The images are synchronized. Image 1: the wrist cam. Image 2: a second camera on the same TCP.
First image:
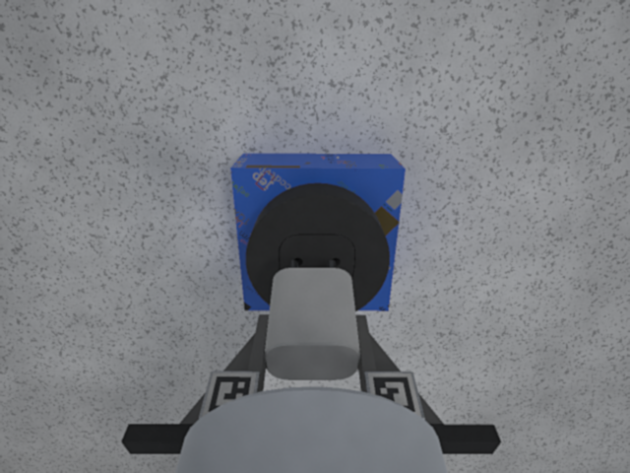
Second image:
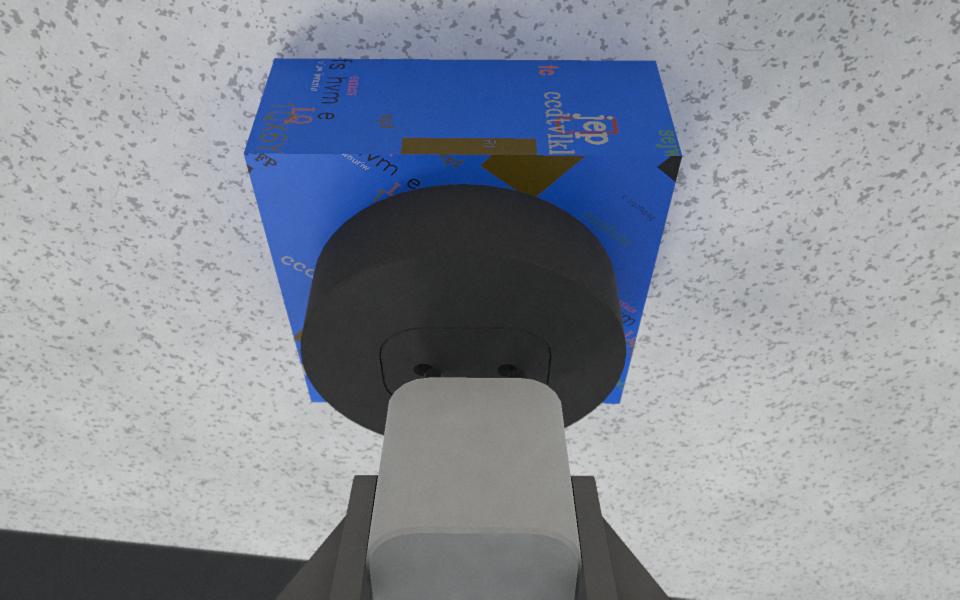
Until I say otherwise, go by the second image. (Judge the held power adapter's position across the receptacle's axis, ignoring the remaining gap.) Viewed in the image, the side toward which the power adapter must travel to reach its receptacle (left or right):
Left
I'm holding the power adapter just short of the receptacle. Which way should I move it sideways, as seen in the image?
Left.
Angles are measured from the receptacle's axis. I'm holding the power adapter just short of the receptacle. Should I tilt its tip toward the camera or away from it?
Toward the camera.
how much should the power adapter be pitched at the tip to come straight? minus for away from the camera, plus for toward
+15°
